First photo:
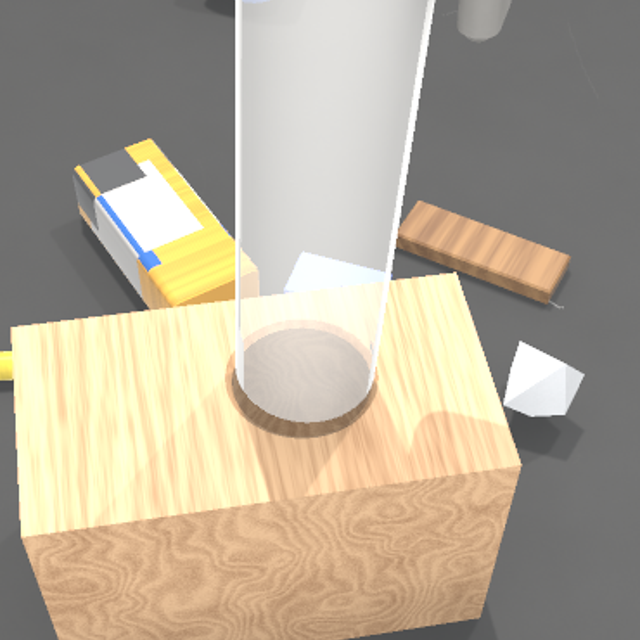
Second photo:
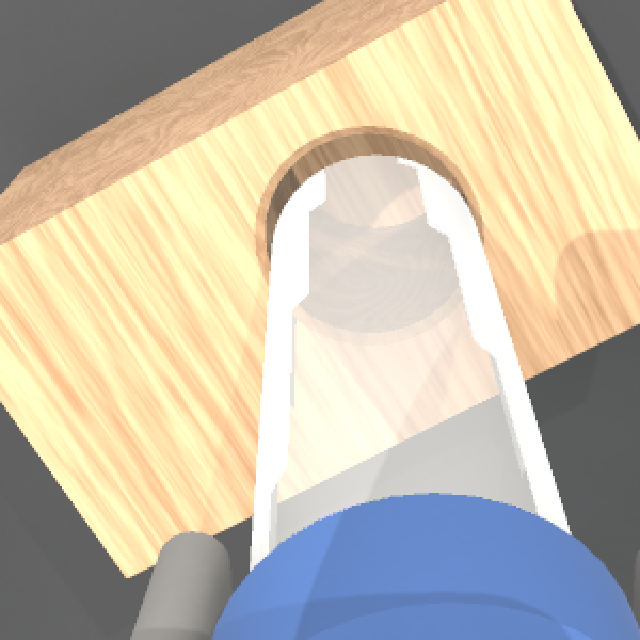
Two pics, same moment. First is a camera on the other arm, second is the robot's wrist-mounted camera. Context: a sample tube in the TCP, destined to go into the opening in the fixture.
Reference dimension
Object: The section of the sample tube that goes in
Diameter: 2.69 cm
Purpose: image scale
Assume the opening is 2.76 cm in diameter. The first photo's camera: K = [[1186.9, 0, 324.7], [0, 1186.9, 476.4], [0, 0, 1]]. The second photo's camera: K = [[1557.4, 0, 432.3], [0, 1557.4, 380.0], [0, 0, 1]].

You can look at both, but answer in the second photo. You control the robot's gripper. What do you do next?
Swing the sample tube's back end 3° to the left, pivoting on its tip. Move the sample tube 1.0 mm to the left and 0.8 mm toward the viewer. Then guide it straight in.
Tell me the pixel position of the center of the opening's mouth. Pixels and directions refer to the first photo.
(301, 376)
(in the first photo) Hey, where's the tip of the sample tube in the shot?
(305, 368)
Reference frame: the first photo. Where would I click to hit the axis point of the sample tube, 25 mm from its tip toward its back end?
(311, 281)
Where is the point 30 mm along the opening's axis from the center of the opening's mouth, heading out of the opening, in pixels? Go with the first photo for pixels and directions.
(302, 268)
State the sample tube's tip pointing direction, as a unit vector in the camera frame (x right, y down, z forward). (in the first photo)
[-0.06, 0.54, 0.84]
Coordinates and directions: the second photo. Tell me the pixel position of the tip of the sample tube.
(375, 253)
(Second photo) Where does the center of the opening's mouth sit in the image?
(369, 238)
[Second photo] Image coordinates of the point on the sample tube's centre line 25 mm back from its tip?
(384, 325)
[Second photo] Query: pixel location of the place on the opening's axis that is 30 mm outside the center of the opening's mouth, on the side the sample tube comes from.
(364, 319)
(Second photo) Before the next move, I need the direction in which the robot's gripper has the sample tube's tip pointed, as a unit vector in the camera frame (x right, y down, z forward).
[-0.07, -0.41, 0.91]
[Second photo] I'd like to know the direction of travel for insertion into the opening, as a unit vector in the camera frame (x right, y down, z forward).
[-0.02, -0.39, 0.92]
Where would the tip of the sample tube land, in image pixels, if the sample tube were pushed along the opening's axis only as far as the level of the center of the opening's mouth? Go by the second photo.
(376, 244)
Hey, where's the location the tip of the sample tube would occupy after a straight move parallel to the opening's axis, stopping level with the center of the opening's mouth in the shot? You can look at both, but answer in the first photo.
(304, 380)
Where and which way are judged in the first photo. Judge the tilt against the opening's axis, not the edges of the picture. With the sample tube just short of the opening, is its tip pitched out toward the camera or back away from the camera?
Back away from the camera
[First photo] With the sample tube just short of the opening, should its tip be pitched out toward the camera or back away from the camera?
Out toward the camera
